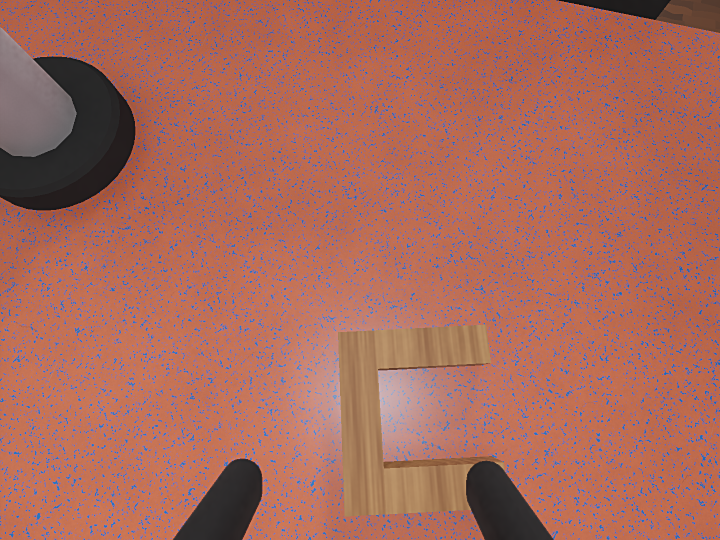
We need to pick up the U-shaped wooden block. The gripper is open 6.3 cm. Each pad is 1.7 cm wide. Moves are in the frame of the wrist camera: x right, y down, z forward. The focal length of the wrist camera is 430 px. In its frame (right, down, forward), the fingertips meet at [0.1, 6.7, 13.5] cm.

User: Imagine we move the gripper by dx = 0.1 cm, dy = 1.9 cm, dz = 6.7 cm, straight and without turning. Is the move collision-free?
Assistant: No
